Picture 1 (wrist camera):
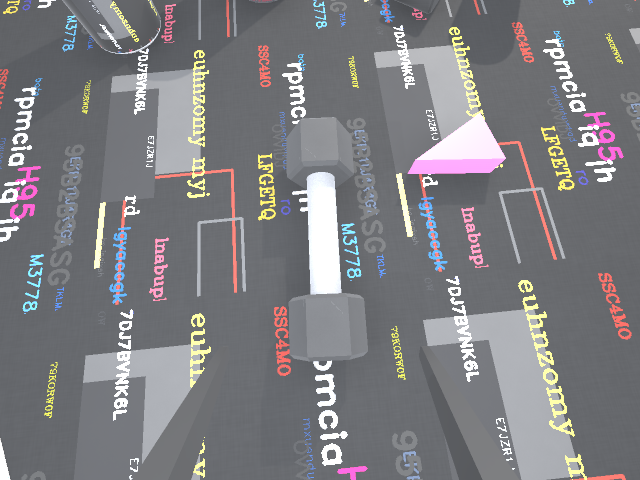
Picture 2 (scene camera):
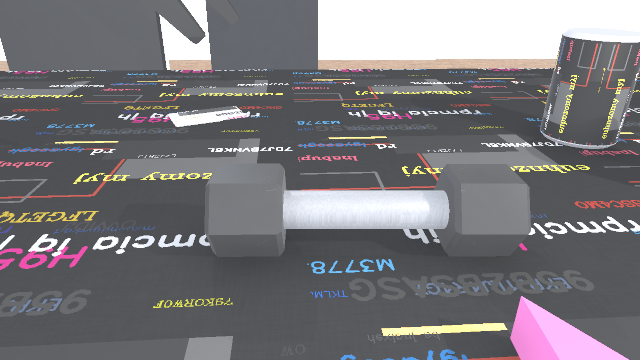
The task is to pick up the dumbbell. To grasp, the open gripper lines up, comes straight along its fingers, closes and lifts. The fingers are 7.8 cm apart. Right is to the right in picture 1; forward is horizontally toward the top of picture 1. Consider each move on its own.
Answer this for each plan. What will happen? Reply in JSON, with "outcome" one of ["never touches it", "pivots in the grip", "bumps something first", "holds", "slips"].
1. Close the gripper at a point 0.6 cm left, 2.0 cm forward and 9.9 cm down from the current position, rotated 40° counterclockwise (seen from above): {"outcome": "slips"}
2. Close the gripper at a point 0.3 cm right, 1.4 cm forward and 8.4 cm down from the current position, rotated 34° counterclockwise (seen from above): {"outcome": "slips"}
